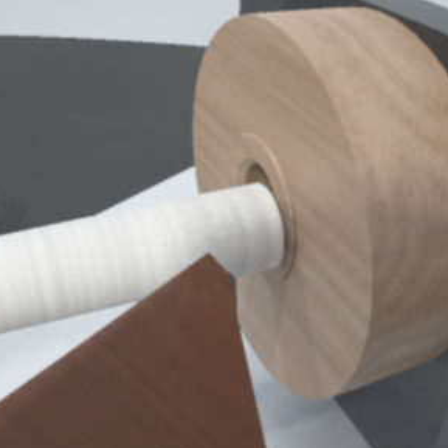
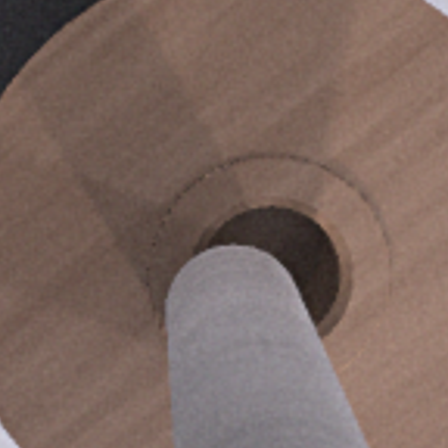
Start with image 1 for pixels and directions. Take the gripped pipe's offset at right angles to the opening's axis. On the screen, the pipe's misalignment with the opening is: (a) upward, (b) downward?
(b) downward
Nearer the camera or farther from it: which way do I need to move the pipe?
Farther from it.
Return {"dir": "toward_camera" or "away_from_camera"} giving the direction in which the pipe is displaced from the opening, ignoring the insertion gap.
{"dir": "toward_camera"}
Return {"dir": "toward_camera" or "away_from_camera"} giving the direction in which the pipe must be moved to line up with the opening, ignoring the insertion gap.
{"dir": "away_from_camera"}
